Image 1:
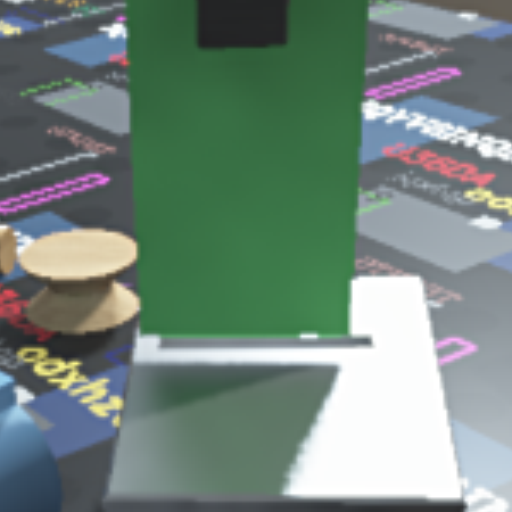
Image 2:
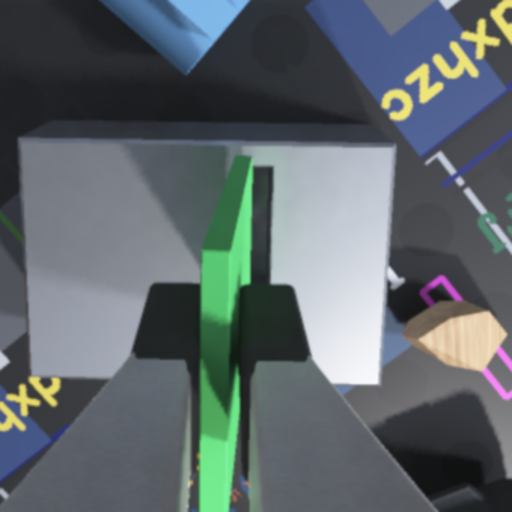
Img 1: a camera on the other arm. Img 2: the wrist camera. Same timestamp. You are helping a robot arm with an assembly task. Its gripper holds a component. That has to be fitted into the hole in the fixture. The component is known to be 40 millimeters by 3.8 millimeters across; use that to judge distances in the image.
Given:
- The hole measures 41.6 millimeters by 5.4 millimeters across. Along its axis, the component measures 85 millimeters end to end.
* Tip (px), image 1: (244, 331)
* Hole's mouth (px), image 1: (264, 342)
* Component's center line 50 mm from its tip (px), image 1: (245, 73)
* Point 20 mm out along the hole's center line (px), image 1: (266, 247)
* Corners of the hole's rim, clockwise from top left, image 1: (160, 337), (372, 335), (373, 348), (158, 349)
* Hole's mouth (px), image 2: (259, 254)
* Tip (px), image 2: (242, 242)
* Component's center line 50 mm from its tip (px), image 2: (229, 312)
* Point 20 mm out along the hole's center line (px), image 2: (260, 279)
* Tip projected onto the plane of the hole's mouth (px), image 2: (242, 238)
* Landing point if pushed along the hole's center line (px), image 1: (244, 352)

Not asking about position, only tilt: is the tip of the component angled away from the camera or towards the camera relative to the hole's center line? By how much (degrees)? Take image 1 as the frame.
Away, 2°

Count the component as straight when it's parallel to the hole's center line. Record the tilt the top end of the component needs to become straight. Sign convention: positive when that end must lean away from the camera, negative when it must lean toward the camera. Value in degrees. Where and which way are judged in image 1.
2°

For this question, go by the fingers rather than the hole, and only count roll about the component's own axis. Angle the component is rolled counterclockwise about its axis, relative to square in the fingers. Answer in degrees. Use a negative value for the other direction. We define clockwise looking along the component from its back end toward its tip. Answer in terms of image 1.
0

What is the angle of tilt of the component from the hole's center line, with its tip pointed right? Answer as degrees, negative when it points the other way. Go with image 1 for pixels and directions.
0

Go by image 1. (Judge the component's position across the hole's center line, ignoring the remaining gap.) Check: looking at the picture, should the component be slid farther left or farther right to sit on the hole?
Farther right

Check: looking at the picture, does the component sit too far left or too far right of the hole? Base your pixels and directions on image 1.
Too far left

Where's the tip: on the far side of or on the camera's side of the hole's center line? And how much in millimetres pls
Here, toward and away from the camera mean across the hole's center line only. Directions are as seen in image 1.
Camera's side, 4 mm

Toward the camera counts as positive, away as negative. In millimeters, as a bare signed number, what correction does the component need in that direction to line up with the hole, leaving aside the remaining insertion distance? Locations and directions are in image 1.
-4

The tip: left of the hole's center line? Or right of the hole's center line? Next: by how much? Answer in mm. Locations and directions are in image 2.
Left, 4 mm

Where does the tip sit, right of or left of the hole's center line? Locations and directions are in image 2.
Left

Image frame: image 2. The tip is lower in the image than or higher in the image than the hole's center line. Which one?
Higher
